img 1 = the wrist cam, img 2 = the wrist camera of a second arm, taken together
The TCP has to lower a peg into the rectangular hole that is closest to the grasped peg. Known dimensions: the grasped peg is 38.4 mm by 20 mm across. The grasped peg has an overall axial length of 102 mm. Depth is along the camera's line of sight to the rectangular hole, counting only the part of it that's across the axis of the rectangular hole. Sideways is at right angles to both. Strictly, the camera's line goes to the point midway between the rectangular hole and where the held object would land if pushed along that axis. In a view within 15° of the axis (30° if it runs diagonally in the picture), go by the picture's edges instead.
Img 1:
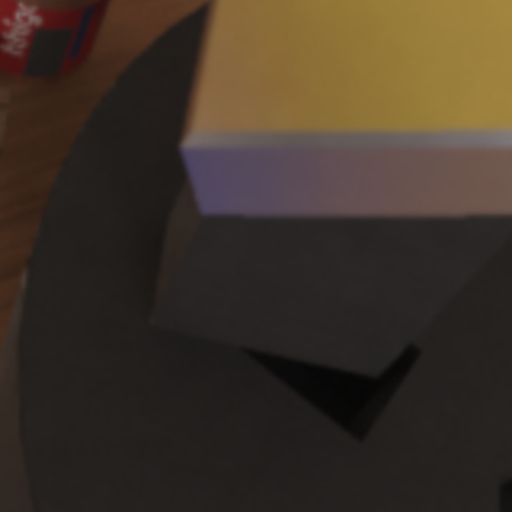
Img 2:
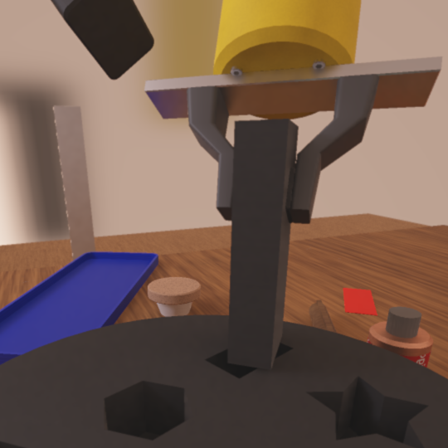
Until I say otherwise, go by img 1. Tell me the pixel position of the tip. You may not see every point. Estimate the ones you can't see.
(271, 299)

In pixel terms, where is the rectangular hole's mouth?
(296, 320)

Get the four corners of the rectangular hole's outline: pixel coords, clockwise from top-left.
(238, 204), (422, 351), (361, 443), (162, 284)

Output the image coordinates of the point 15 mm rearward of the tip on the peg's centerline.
(301, 255)

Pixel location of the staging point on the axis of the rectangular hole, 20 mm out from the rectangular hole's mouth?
(343, 263)

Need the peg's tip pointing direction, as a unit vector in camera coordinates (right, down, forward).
[-0.43, 0.60, 0.68]

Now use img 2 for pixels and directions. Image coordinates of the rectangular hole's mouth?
(250, 353)

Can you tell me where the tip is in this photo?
(256, 348)

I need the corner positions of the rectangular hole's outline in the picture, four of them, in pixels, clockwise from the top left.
(204, 359), (258, 333), (293, 348), (239, 378)

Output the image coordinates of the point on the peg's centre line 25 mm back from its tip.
(259, 301)

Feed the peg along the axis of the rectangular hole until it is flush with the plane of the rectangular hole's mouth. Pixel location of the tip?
(256, 349)

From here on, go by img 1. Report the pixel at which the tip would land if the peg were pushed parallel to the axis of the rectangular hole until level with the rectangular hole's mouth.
(269, 301)

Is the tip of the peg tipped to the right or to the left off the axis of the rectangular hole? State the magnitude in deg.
right, 2°

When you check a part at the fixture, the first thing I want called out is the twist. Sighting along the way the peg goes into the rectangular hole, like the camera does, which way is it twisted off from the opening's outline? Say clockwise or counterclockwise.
counterclockwise

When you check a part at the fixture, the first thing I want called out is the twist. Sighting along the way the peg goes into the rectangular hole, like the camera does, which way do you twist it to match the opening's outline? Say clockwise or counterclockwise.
clockwise
